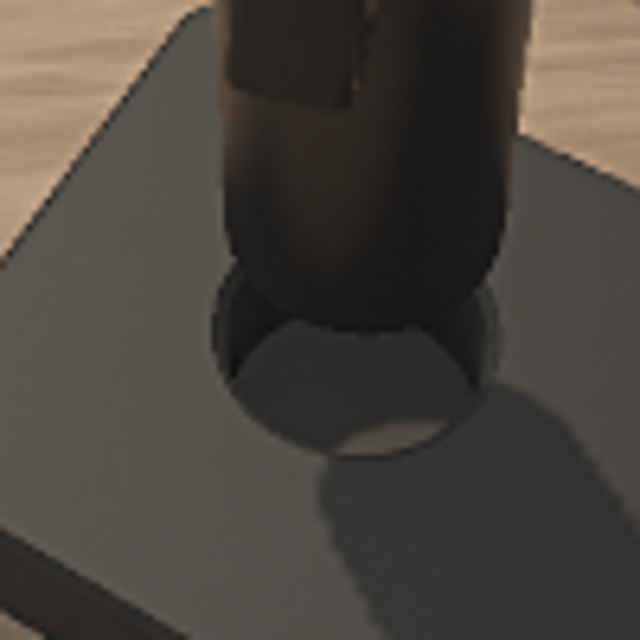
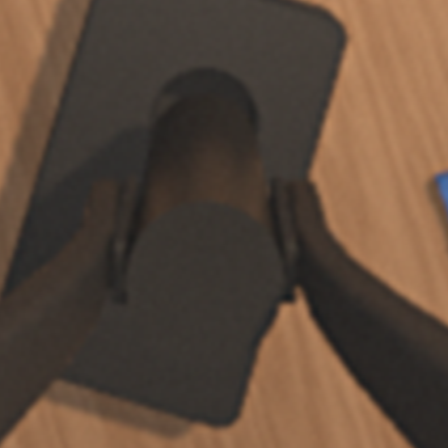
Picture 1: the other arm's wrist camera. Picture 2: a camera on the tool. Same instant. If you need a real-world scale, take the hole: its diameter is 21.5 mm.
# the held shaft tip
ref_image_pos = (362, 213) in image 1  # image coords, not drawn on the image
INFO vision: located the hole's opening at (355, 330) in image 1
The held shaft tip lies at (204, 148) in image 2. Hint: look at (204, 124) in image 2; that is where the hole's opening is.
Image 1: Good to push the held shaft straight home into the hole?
Yes. It's lined up and straight, so slide it straight in.
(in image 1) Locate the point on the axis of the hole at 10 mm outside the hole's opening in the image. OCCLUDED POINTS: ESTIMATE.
(358, 268)
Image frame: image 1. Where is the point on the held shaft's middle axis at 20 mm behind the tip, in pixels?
(369, 60)
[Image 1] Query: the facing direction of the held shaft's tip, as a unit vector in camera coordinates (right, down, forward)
[0.12, 0.58, 0.81]
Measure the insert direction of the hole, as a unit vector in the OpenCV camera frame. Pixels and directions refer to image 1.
[0.12, 0.58, 0.81]
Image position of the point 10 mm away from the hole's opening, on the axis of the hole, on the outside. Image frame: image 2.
(204, 136)
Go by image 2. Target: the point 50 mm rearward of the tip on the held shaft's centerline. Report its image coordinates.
(204, 242)
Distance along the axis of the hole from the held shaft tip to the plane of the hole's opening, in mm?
18 mm
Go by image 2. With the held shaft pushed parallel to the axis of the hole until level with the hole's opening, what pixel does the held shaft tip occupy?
(204, 124)
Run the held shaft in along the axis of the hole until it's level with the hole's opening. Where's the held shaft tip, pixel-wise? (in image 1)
(357, 330)
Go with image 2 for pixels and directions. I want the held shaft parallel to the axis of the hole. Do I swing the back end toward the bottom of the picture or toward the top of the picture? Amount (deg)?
0 degrees
